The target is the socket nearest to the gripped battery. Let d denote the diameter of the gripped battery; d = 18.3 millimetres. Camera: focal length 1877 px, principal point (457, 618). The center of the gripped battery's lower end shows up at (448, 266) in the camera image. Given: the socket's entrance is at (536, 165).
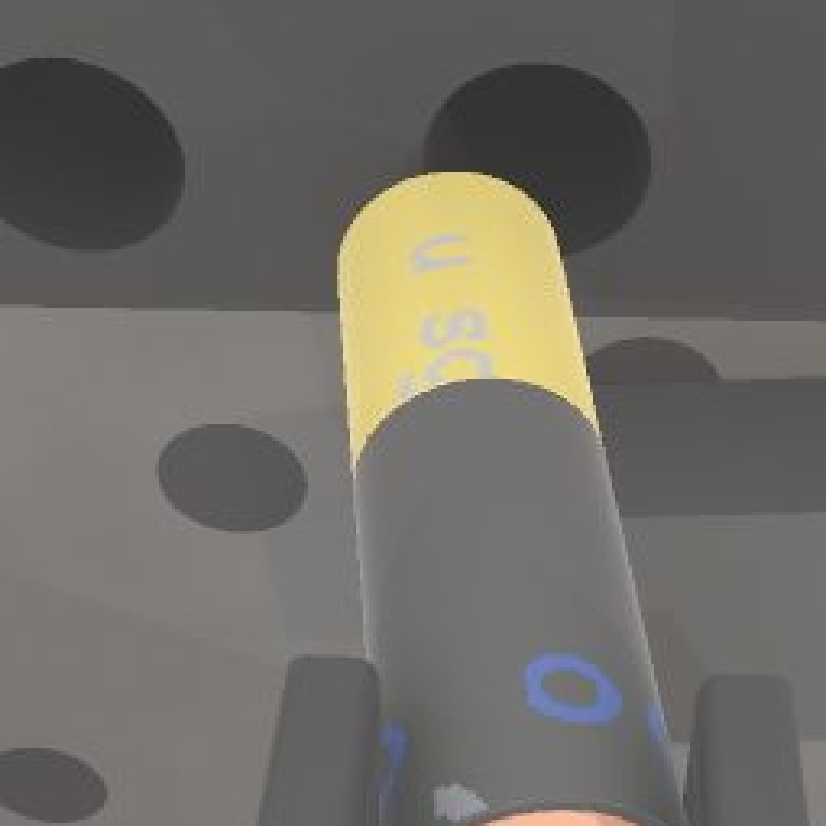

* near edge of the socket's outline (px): (545, 63)
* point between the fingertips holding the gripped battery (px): (534, 757)
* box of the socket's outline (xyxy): [422, 63, 651, 258]
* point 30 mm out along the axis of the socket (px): (524, 402)
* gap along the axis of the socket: 9 mm
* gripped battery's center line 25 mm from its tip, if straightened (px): (427, 475)
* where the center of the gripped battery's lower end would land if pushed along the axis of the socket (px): (454, 200)

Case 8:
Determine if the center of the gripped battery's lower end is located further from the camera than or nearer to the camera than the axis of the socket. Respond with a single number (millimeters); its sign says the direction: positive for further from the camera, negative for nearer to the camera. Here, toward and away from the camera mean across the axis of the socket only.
4

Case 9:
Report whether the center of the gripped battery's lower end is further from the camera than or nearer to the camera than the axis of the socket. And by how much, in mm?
4 mm further

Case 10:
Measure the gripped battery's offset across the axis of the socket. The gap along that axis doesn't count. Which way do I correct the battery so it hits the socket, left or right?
right

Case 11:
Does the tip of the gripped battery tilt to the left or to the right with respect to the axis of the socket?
left

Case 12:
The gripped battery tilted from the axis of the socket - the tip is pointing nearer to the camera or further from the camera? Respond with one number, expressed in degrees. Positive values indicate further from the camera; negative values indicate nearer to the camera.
4

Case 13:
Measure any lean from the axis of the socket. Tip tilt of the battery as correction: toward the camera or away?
As correction, the tip should be tilted 4° toward the camera.
